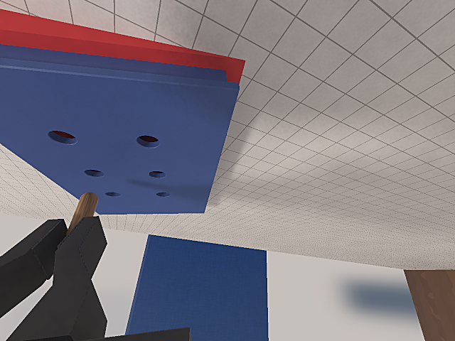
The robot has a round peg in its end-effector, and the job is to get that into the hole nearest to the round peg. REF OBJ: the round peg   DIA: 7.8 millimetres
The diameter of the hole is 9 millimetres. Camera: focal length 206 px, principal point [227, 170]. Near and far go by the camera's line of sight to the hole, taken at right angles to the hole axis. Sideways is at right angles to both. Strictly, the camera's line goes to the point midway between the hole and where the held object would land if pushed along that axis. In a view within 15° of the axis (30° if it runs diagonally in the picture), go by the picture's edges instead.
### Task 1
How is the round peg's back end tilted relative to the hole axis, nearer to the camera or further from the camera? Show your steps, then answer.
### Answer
If it were straight, the round peg would be seen about 71° from end-on
It's seen about 60° from end-on
Its back end leans 71 - 60 = 11° nearer to the camera, so its tip points further from the camera
So: Nearer
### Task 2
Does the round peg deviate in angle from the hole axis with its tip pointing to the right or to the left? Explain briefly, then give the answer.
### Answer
Tip at [91, 193]
10 mm back along its center line: [85, 210]
If it were straight, that would be at [87, 212]
The difference has a component of 1.9 px to the left
At about 2.45 px/mm, that's 1.9 / 2.45 = 0.8 mm
Its back end leans asin(0.8 / 10) = 5° that way, so its tip points to the right
So: Right
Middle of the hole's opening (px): [94, 173]
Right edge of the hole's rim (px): [104, 175]
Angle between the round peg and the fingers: 28 degrees
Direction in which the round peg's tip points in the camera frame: [-0.10, -0.78, 0.62]
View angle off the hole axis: 67 degrees
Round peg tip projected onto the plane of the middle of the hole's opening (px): [96, 173]
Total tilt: 12 degrees
